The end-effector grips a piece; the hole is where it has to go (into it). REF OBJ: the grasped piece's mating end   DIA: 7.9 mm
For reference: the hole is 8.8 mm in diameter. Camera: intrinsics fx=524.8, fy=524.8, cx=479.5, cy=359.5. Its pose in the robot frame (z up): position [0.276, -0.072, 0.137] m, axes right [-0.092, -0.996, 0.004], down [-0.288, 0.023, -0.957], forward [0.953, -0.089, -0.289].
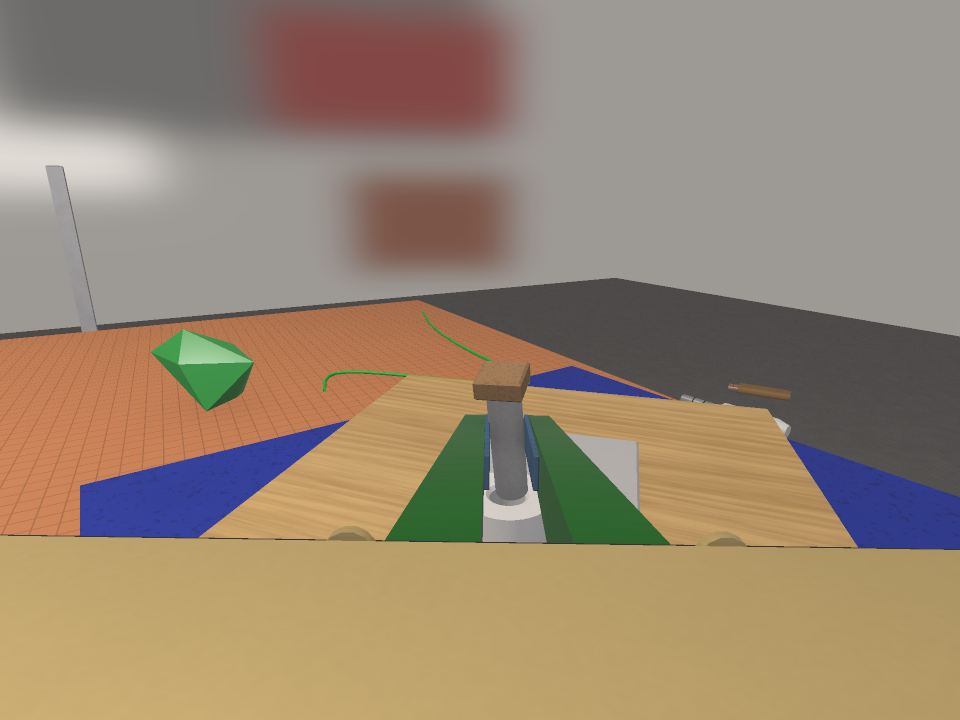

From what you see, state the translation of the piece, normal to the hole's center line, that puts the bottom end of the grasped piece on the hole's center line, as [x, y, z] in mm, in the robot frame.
[-0.5, 1.1, 0.0]
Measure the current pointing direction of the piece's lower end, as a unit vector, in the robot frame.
[0.16, -0.11, -0.98]
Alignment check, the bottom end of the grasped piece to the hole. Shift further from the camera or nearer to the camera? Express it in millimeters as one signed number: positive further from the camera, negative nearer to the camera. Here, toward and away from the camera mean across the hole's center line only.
-1
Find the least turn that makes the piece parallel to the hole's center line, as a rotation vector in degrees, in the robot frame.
[6, 9, 0]
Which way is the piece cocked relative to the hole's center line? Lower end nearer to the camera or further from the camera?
Further
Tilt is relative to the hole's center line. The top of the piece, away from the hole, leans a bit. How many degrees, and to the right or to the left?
4.9° to the left
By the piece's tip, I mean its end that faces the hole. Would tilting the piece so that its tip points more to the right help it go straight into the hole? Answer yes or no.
no
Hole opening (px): (507, 493)
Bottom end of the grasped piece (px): (511, 489)
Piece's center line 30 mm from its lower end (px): (502, 381)
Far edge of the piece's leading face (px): (511, 478)
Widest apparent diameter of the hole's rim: 36 px
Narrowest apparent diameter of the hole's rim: 19 px
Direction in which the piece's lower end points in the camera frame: [0.09, 0.89, 0.44]
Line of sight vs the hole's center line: 58.9°
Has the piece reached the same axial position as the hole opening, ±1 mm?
Yes
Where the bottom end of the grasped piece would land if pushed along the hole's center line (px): (511, 492)
